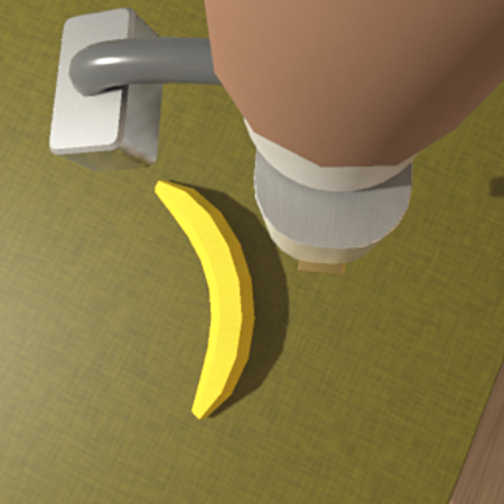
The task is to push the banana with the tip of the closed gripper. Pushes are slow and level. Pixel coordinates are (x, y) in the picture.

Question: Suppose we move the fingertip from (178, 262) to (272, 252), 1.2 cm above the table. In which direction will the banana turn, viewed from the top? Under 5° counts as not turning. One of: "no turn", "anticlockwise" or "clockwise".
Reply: clockwise
